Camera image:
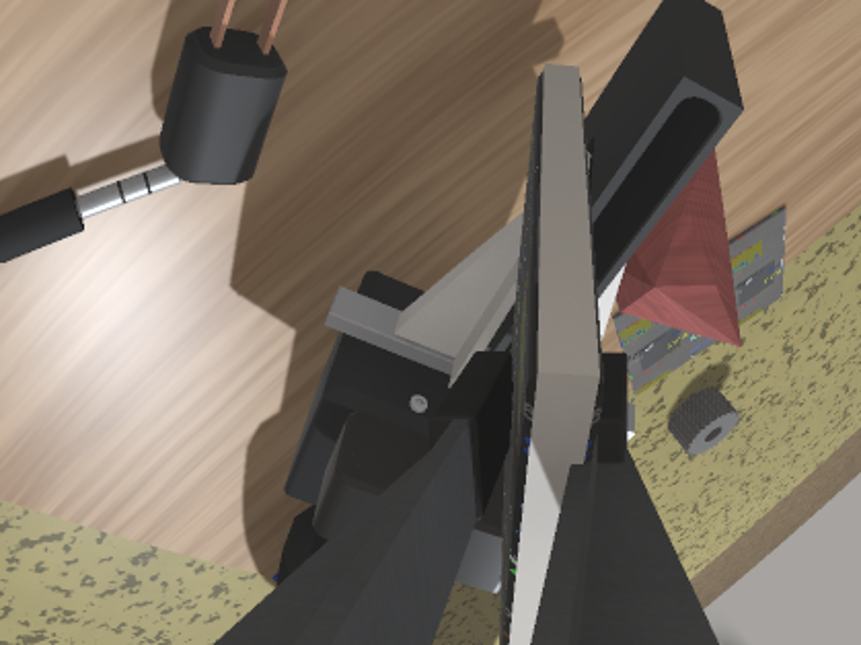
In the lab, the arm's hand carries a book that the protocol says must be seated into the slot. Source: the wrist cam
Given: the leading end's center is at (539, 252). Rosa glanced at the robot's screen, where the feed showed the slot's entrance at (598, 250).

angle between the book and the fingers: 27°

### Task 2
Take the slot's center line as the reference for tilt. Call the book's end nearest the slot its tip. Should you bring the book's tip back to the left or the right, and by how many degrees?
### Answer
The right, 4°

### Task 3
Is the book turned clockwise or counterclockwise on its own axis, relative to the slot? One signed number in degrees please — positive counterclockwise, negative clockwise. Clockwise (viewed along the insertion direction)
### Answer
21
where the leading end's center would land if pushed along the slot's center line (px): (541, 236)

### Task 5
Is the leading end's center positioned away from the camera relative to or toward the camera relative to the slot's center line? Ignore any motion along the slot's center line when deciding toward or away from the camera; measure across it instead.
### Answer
toward
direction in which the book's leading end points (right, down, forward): [-0.06, -0.66, 0.75]

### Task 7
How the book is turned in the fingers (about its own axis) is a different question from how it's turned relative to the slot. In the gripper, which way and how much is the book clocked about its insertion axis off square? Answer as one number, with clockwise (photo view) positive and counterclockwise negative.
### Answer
9°

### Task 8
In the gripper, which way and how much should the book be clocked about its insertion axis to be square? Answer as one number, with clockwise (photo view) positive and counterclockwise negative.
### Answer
-9°
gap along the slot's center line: 5.5 mm
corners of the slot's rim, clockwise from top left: (686, 94), (725, 115), (533, 370), (500, 357)
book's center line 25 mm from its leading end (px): (538, 327)

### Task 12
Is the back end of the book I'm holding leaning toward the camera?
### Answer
Yes.

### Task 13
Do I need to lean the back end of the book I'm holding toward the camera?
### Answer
No.
